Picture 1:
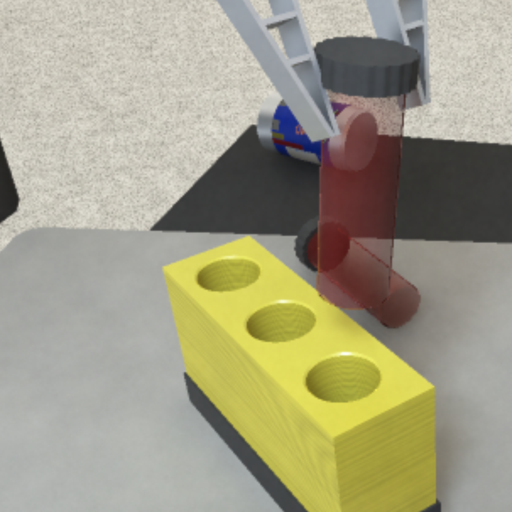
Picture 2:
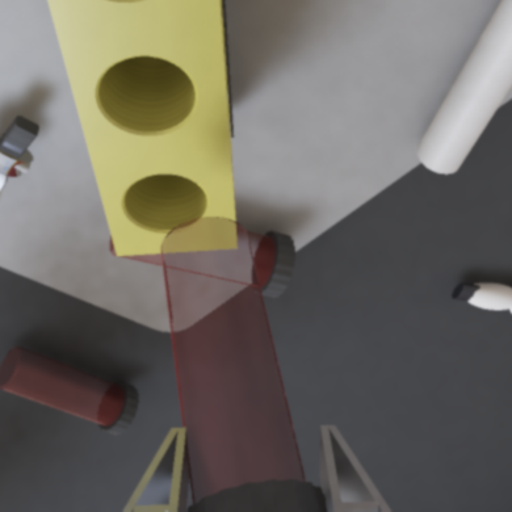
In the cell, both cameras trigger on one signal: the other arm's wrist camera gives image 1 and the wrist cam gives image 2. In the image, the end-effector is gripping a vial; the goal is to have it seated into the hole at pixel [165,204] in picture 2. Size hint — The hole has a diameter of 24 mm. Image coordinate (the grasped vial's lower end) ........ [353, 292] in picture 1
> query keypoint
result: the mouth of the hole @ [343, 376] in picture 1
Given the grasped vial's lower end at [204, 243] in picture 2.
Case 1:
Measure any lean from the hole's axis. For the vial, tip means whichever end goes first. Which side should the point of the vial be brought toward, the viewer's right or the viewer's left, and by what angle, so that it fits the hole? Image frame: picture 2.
The viewer's right, 7°
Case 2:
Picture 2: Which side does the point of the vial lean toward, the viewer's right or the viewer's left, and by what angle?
The viewer's left, 7°
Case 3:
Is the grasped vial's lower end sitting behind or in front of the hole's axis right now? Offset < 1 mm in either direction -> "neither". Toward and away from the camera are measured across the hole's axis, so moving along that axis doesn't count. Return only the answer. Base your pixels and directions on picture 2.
in front
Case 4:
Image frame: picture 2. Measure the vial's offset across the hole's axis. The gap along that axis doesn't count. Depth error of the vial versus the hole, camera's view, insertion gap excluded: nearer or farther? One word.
nearer
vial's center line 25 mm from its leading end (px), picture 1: [357, 220]
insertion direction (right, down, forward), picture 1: [0.04, 0.79, 0.61]
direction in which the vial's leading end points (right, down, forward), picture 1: [-0.07, 0.83, 0.56]
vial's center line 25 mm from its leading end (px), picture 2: [219, 325]
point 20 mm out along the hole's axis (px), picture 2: [164, 259]
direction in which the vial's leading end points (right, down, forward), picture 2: [-0.16, -0.73, 0.67]
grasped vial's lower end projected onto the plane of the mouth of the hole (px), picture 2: [203, 180]
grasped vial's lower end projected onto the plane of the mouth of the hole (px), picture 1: [357, 349]
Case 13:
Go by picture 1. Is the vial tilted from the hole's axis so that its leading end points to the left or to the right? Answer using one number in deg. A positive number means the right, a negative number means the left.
-7
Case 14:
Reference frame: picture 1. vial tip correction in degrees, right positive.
7
